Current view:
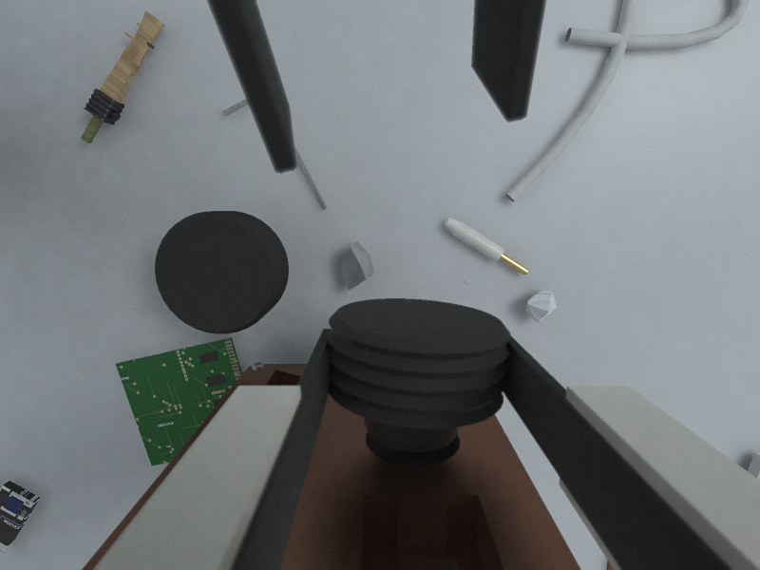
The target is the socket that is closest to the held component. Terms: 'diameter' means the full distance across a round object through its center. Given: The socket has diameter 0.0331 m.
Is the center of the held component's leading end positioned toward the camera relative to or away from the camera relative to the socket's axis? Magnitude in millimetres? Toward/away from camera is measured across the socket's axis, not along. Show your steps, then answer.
Leading end at [410, 427], socket at [412, 438]
Gap along the axis ≈ 6.7 mm
Pushed straight in, it lands at [410, 445]
Its miss has a component of 7.0 px toward the camera
Scale that way ≈ 1.53 px/mm
Offset = 7.0 / 1.53 = 4.6 mm
So: 4.6 mm toward
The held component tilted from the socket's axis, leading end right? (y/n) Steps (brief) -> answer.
Leading end at [410, 427]
30 mm back along its center line: [416, 342]
If it were straight, that would be at [411, 342]
The difference has a component of 5.1 px right
At about 3.07 px/mm, that's 5.1 / 3.07 = 1.7 mm
Its rear end leans asin(1.7 / 30) = 3° that way, so its leading end points left
So: No
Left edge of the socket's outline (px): [365, 436]
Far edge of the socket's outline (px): [412, 416]
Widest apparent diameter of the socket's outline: 94 px
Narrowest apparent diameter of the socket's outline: 50 px
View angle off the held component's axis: 62°
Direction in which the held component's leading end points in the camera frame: [-0.06, 0.98, 0.18]
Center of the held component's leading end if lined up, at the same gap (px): [412, 420]
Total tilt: 3°
